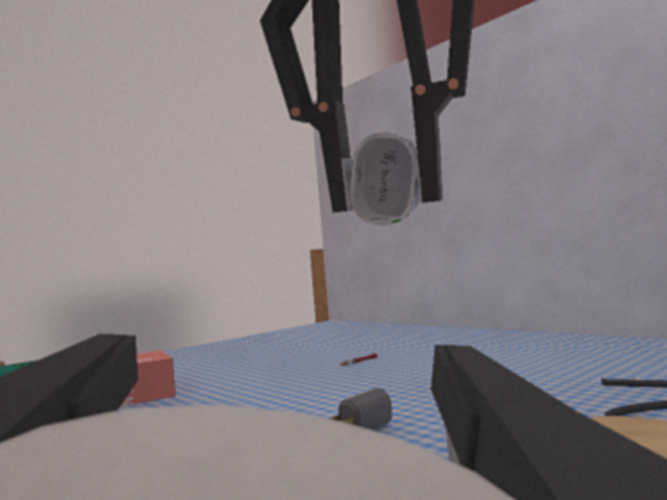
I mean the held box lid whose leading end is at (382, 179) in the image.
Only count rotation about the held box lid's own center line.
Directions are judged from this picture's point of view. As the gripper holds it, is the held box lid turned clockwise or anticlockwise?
clockwise
